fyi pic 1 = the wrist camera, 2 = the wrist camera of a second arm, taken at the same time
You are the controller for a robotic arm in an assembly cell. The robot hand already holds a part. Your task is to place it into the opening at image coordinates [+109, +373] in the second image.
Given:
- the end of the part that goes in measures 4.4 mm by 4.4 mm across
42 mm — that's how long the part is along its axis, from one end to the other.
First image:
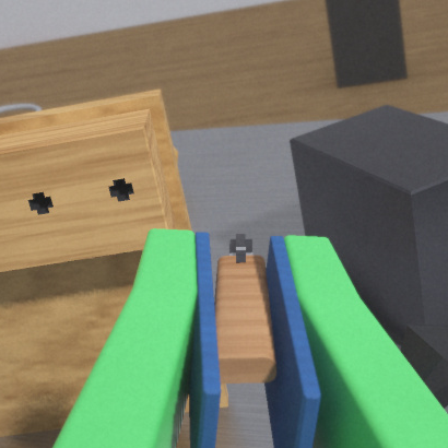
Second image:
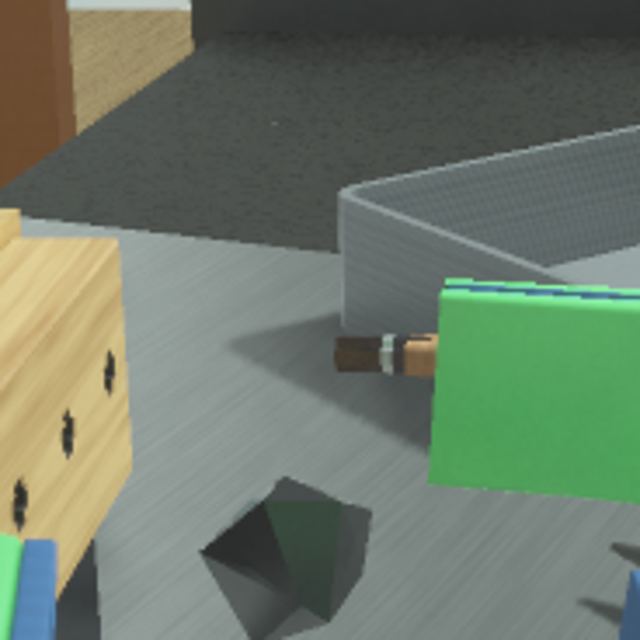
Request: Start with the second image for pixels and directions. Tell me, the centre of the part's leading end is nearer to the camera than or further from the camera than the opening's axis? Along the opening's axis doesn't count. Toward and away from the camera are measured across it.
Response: Further
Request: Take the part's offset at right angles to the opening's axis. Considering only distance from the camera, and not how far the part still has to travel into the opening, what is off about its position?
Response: It is too far from the camera
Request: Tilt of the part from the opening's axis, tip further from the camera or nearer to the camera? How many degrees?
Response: 0 deg
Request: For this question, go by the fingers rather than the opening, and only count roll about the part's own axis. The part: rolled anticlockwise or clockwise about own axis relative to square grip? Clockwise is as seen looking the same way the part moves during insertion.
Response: Anticlockwise
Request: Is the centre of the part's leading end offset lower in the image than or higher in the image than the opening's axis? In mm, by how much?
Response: Higher, 3.2 mm
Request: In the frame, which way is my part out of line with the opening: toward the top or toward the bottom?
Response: top
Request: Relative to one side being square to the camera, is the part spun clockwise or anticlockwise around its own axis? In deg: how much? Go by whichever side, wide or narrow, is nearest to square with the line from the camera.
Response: Hard to tell from this view: somewhere between 17 deg clockwise and 29 deg anticlockwise. A closer look or another angle would help.
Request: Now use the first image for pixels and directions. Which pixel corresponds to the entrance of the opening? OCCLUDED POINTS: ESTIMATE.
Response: (121, 190)
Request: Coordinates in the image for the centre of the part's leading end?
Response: (241, 243)
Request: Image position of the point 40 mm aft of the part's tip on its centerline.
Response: (242, 361)
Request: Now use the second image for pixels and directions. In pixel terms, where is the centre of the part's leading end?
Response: (336, 352)
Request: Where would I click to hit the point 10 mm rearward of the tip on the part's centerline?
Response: (416, 354)
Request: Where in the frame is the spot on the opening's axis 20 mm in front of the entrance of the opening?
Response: (280, 377)
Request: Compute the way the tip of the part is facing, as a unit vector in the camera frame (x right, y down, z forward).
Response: [-0.98, -0.03, 0.19]
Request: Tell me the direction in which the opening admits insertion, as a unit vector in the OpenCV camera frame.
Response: [-0.98, -0.03, 0.19]
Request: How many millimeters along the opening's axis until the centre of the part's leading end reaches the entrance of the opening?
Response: 22.6 mm
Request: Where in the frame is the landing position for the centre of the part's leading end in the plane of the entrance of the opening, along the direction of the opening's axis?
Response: (160, 348)
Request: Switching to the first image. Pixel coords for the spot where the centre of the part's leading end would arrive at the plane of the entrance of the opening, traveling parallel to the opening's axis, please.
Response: (240, 196)
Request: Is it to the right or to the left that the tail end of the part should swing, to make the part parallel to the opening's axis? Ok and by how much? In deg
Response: 0 deg
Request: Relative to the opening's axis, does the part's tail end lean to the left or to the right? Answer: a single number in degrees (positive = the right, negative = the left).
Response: 0
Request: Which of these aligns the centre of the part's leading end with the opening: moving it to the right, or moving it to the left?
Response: Left
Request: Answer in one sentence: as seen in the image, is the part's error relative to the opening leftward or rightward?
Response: Its error is rightward.
